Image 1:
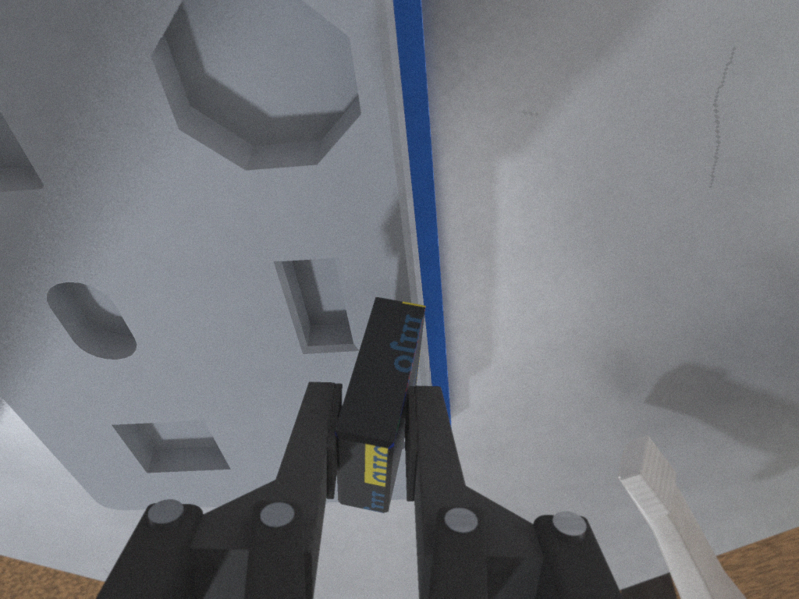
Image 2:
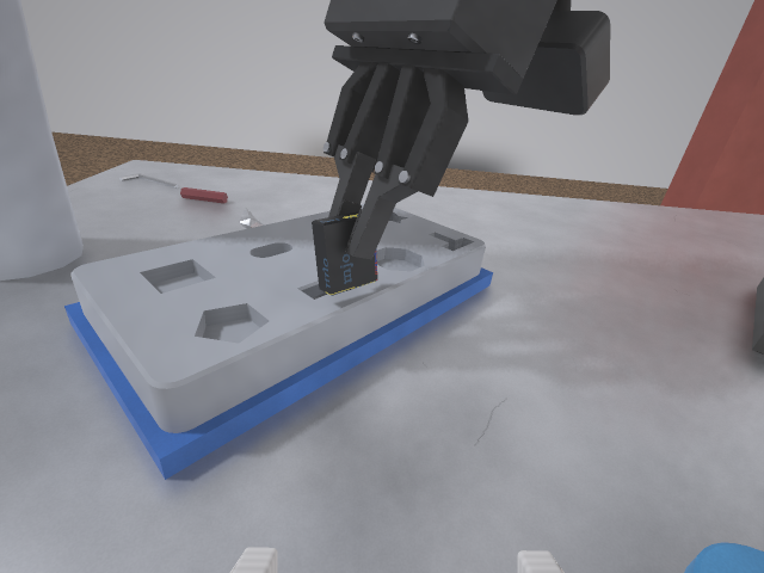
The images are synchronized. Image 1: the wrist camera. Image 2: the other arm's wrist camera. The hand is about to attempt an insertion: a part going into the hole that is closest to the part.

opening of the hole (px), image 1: [319, 309]
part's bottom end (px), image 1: [398, 340]
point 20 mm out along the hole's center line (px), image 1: [310, 381]
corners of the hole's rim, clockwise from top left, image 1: [280, 265], [333, 261], [353, 347], [307, 350]
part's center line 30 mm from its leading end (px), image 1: [366, 462]
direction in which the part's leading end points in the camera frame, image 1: [0.19, -0.72, 0.67]
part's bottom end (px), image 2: [349, 286]
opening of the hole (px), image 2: [329, 284]
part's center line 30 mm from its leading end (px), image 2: [344, 223]
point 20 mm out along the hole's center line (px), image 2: [330, 249]
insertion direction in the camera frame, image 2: [-0.10, 0.87, 0.49]
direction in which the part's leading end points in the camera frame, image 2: [0.04, 0.93, 0.37]
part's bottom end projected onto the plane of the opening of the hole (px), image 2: [348, 300]
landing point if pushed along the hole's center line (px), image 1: [398, 312]

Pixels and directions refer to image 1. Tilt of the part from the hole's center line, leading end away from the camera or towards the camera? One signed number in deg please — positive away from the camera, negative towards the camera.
-2

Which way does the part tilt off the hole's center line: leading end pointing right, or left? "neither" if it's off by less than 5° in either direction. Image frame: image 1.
right

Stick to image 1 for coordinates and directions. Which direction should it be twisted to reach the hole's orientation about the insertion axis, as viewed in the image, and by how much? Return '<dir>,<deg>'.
counterclockwise,8

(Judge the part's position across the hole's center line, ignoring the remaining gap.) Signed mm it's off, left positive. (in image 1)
-18 mm

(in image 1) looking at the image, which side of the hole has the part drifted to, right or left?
right
